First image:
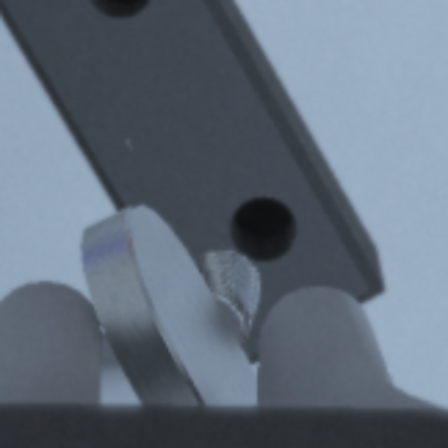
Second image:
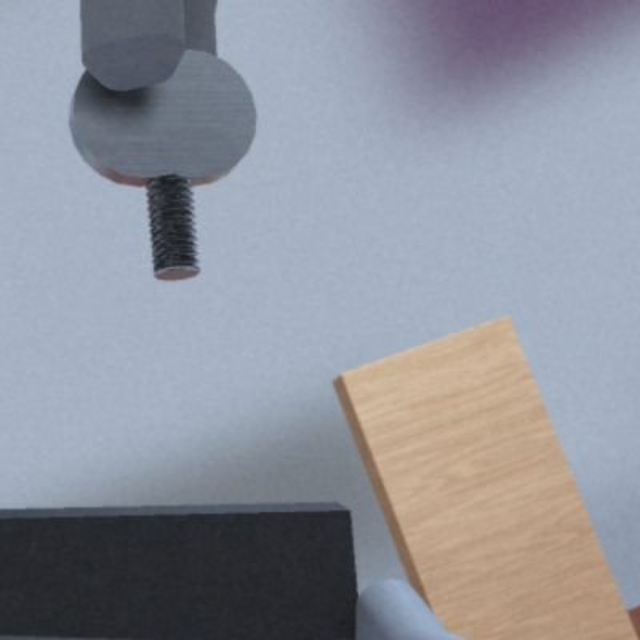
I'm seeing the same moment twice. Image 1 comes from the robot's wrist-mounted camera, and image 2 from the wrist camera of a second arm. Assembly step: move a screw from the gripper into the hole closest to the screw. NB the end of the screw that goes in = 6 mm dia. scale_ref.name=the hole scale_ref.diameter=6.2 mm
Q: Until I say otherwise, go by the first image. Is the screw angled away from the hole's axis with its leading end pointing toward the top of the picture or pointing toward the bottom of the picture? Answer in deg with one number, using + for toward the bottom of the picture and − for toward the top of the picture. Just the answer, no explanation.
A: 0

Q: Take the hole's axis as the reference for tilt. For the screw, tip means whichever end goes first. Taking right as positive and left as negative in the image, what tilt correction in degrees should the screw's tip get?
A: -5°

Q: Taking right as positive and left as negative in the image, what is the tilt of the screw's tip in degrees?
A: 5°

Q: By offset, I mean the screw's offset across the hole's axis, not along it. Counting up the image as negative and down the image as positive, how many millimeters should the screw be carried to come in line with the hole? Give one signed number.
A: +4 mm

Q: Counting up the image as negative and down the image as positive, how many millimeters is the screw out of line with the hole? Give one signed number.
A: -4 mm
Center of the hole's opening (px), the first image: (263, 229)
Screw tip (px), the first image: (223, 285)
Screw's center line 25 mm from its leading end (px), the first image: (183, 394)
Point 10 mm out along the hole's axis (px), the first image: (263, 259)
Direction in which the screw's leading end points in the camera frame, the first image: [0.09, -0.22, 0.97]
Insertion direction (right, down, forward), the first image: [0.00, -0.23, 0.97]
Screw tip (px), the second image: (176, 275)
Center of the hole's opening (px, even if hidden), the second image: (227, 515)
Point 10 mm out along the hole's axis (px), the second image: (222, 435)
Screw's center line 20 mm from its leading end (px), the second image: (163, 119)
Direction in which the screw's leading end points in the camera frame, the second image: [0.08, 0.99, -0.08]
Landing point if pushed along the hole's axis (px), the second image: (192, 515)
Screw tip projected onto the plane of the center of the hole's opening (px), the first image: (228, 190)
